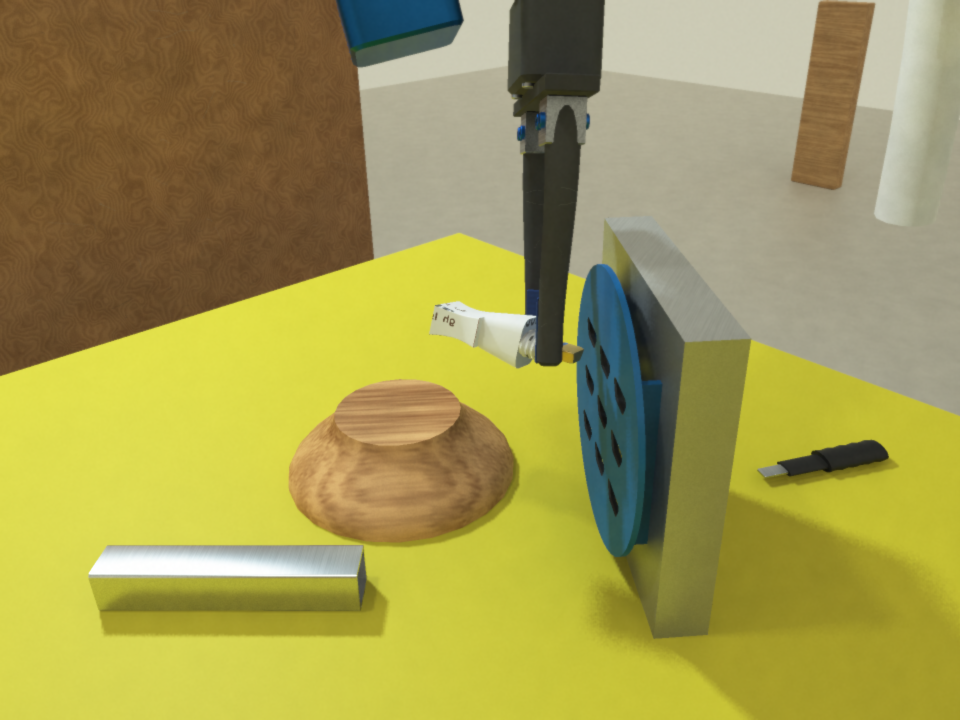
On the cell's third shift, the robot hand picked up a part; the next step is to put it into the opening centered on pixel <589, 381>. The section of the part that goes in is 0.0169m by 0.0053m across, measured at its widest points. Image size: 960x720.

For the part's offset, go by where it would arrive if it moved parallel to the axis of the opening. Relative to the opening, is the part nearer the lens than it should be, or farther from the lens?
Nearer
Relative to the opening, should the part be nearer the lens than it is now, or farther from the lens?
Farther
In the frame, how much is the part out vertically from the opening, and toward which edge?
11.1 mm, toward the top edge
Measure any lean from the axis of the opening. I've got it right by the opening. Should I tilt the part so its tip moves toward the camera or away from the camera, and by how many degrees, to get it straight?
Tip away from the camera, 24.4°
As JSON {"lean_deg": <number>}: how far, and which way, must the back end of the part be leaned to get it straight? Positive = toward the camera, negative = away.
{"lean_deg": 24.4}
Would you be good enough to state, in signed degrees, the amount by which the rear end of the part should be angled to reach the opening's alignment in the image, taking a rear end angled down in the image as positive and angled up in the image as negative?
+19.3°
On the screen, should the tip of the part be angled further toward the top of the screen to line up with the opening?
Yes
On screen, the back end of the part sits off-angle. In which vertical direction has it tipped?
Up
